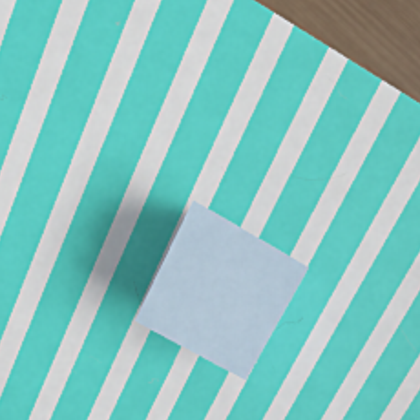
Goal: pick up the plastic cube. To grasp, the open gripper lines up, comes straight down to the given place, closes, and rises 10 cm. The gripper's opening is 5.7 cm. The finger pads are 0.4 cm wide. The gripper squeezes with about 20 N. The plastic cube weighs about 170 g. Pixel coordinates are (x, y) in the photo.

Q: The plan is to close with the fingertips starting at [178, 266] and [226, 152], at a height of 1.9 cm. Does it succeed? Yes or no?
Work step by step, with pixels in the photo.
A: Way in: a finger hits the plastic cube at [167, 263].
Answer: No
